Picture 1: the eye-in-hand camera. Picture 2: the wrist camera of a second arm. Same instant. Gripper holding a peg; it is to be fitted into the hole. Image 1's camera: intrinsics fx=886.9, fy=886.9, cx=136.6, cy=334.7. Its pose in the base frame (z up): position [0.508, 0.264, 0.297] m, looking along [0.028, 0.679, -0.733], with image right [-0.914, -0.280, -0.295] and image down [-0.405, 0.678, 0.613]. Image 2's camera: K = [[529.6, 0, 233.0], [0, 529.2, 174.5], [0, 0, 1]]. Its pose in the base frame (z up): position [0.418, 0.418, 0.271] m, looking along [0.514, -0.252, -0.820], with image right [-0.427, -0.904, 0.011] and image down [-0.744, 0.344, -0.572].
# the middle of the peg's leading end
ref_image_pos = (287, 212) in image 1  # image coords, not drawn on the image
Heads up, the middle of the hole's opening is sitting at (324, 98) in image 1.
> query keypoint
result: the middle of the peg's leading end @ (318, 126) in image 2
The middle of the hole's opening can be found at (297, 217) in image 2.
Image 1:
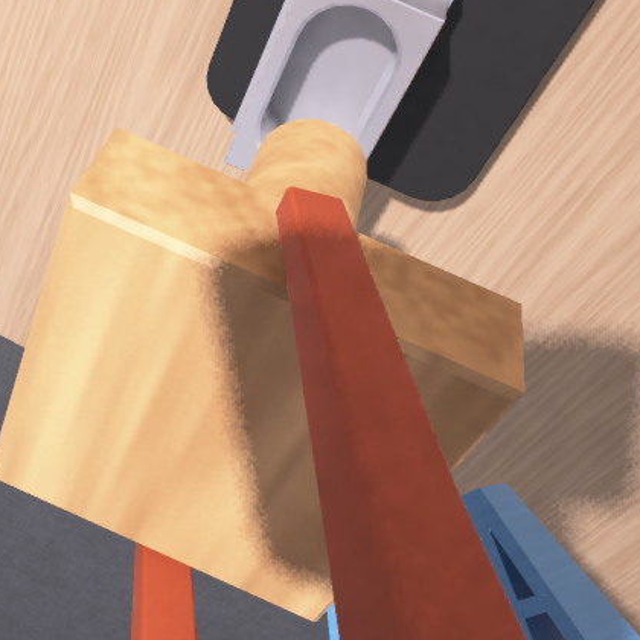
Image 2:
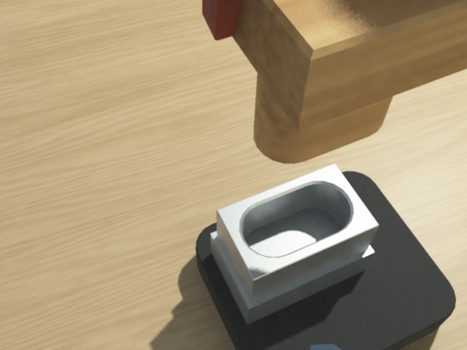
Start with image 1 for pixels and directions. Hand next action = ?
It's lined up and straight, so slide it straight in.
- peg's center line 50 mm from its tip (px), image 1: (228, 390)
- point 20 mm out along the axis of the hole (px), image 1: (310, 137)
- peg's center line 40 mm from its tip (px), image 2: (344, 12)
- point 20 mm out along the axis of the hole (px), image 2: (303, 187)
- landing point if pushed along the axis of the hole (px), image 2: (298, 217)
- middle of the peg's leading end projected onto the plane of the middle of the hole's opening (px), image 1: (326, 96)
